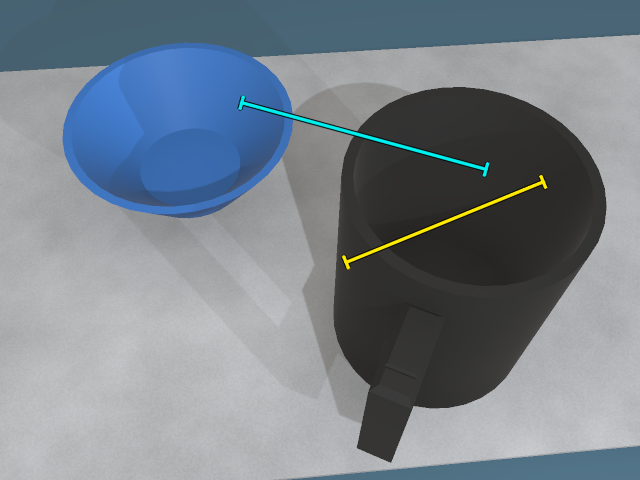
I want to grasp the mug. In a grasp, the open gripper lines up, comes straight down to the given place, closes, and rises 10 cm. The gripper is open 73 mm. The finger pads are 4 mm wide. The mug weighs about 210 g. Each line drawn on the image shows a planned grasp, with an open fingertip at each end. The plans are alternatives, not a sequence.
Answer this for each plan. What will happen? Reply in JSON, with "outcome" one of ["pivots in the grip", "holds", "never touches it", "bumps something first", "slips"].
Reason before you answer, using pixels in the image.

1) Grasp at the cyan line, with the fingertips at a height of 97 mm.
Open fingertips: (241, 102) and (486, 169)
Way in: clear.
Between the pads: nothing. They close 8 mm short of it.
Answer: {"outcome": "never touches it"}

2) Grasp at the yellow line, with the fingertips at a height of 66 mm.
Open fingertips: (346, 262) and (543, 181)
Way in: a finger hits the mug at (571, 139).
Answer: {"outcome": "bumps something first"}
